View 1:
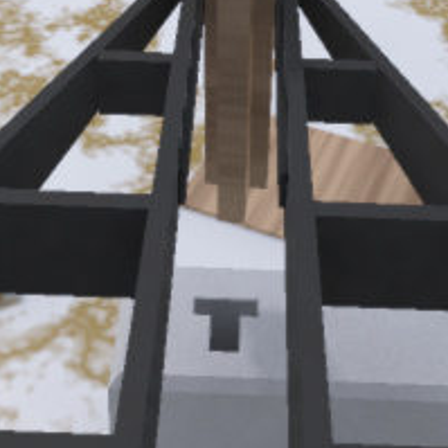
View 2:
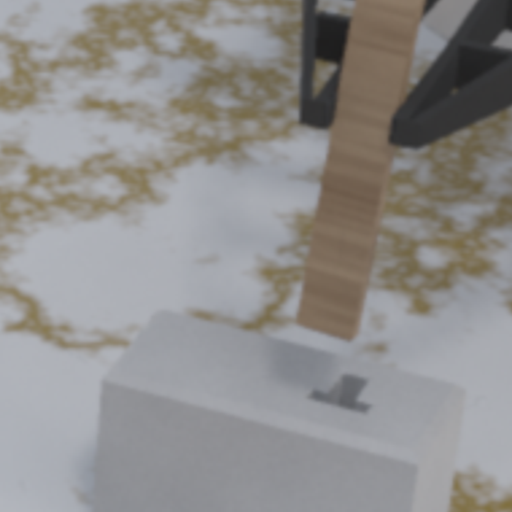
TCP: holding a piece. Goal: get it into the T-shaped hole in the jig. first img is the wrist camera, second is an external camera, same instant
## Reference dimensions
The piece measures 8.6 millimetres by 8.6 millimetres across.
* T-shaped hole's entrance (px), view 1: (225, 323)
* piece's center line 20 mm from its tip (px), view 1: (236, 95)
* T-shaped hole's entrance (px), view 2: (346, 389)
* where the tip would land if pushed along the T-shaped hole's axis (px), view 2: (324, 415)
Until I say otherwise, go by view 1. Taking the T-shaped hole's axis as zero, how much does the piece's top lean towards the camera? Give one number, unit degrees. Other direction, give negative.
9
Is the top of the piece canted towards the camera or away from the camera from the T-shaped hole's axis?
towards
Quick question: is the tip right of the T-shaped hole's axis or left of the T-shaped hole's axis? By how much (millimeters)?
1 mm right
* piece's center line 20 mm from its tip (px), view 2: (359, 196)
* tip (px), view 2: (334, 325)
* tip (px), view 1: (234, 199)
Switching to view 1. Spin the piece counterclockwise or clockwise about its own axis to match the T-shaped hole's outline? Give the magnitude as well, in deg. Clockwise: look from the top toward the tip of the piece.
5° counterclockwise
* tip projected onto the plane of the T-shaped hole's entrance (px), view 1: (231, 281)
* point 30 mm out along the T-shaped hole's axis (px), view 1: (232, 152)
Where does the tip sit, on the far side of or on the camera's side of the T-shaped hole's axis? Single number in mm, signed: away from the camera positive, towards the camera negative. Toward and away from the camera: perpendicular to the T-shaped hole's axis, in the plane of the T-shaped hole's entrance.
8
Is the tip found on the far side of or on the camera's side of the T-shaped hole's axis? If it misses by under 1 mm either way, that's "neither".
far side
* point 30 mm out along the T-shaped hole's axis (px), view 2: (368, 213)
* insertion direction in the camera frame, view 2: [0.06, 0.80, 0.59]
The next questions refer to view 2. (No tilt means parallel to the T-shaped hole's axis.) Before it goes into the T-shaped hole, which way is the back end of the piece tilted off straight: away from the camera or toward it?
The back end is tilted 8° away from the camera.
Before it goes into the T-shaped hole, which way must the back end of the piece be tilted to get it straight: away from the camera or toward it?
The back end must be tilted 8° toward the camera.
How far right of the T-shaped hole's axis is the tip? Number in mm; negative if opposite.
-3
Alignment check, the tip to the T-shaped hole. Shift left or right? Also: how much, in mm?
3 mm right
